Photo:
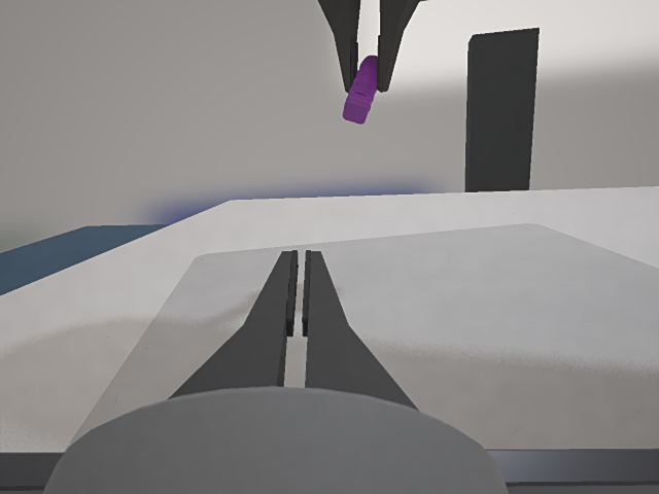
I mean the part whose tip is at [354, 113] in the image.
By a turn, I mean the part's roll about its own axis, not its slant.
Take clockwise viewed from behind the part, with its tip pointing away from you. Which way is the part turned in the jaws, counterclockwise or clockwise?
counterclockwise

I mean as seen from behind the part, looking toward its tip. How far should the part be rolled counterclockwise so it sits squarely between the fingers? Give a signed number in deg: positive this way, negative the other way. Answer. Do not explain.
-26

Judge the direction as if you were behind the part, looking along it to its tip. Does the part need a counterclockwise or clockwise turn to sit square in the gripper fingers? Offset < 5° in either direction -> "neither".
clockwise

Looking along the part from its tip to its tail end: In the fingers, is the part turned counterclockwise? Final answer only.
no
